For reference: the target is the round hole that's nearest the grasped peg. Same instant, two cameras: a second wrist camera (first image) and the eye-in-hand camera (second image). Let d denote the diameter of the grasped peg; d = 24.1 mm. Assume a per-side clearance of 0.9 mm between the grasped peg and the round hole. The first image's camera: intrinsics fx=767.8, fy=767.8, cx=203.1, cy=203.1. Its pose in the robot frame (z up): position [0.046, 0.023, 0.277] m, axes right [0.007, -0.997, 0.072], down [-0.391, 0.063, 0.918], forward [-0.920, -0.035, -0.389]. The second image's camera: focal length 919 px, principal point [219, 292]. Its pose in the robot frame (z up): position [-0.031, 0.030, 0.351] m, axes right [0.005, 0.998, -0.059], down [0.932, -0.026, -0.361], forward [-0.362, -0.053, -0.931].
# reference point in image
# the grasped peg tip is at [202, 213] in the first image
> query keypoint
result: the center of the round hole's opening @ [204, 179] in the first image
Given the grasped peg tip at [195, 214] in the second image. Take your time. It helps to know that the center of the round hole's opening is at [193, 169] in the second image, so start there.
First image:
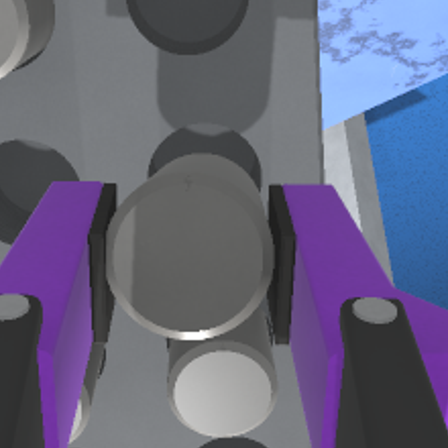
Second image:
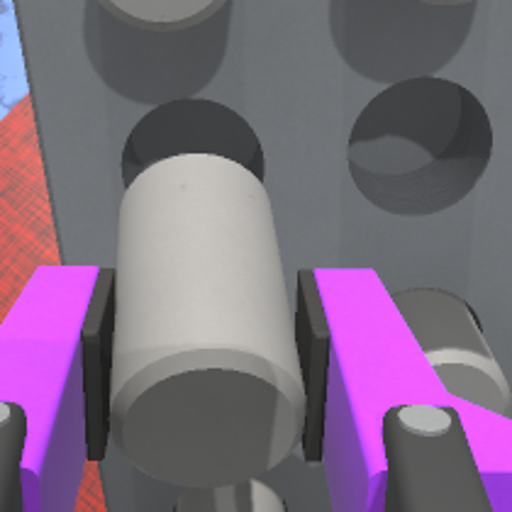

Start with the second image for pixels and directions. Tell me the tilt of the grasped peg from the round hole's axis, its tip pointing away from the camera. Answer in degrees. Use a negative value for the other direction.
-12
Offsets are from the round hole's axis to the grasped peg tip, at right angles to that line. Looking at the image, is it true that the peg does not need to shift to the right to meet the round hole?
Yes
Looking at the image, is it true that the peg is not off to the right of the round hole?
No
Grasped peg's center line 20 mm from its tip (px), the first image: [197, 229]
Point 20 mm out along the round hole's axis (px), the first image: [205, 208]
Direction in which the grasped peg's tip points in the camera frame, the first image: [0.04, -0.12, 0.99]
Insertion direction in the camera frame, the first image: [-0.01, -0.32, 0.95]
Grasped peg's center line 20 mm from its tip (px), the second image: [200, 292]
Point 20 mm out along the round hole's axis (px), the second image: [191, 210]
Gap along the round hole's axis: 22 mm
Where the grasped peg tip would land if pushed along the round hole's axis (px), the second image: [196, 168]
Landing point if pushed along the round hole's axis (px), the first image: [201, 180]
